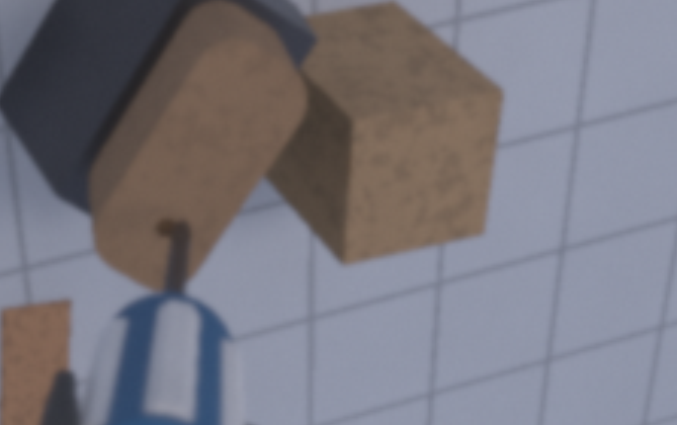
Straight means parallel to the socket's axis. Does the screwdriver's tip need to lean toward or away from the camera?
It needs to lean toward the camera.
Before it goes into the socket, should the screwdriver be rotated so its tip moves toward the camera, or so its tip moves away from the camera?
It should be rotated so its tip moves toward the camera.
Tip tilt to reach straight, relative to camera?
7° toward the camera.
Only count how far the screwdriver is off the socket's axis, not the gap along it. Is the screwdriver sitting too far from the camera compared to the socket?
No
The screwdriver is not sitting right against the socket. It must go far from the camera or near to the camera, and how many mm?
Far from the camera, by 2.7 mm.
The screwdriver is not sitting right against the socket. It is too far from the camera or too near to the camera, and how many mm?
Too near to the camera, by 2.7 mm.
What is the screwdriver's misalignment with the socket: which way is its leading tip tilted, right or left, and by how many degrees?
Right, 4 degrees
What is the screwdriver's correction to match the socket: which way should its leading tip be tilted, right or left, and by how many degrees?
Left, 4 degrees
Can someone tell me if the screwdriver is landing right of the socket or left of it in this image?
It's landing right of it.
